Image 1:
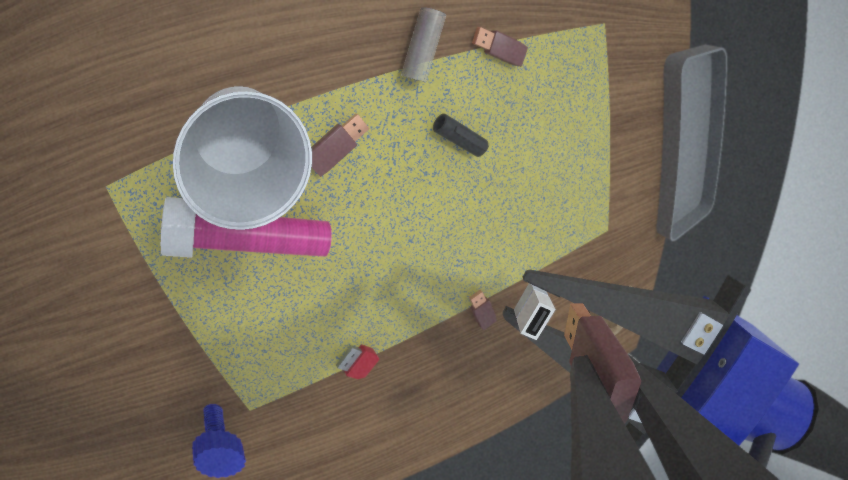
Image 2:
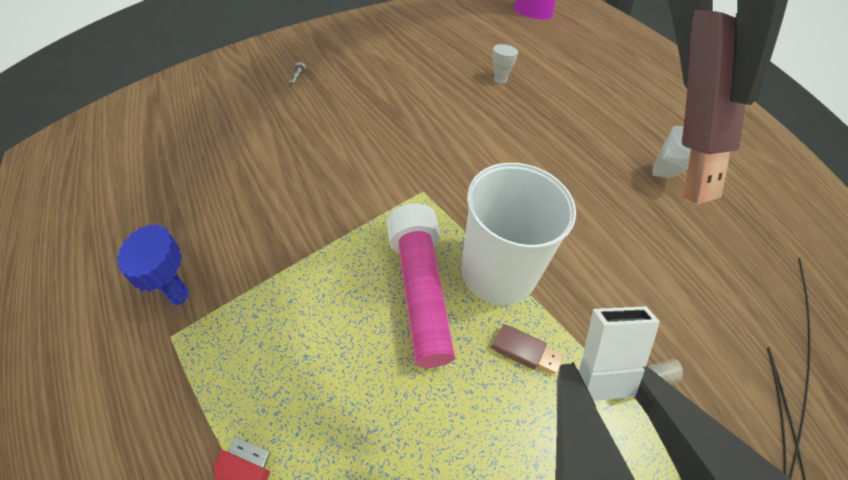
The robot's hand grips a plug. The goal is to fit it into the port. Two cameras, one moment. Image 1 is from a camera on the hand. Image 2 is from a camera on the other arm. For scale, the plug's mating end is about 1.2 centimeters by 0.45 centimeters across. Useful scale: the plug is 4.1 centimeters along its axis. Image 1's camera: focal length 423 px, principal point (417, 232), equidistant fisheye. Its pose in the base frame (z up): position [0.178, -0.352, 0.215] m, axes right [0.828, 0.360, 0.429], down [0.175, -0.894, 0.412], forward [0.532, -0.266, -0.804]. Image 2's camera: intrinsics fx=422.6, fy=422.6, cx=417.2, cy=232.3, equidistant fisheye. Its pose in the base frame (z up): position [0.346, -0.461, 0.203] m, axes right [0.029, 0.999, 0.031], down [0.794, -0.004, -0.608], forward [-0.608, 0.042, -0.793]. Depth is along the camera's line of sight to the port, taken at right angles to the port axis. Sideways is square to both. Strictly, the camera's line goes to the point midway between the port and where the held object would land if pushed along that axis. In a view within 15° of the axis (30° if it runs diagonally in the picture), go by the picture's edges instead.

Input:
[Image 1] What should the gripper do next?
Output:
Tilt the plug's rear end 6 degrees to the near side, pivoting on its tip. Roll it 23 degrees clockwise, as seen from its rear end. Move the plug 12 mm left and 11 mm to the far side. Then guide it straight in.
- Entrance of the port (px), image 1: (538, 321)
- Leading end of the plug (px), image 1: (573, 319)
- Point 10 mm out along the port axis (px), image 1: (542, 333)
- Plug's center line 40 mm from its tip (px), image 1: (619, 400)
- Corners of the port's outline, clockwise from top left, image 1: (540, 305), (551, 310), (535, 336), (524, 332)
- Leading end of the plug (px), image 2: (702, 198)
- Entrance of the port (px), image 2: (626, 315)
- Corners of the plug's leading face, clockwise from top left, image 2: (681, 198), (706, 191), (721, 198), (697, 205)
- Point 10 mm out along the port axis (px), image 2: (635, 277)
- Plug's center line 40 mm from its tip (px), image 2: (723, 22)
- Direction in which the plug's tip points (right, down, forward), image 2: [0.03, 0.90, 0.43]
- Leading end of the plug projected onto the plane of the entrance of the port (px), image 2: (676, 309)
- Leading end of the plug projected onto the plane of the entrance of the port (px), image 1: (554, 286)
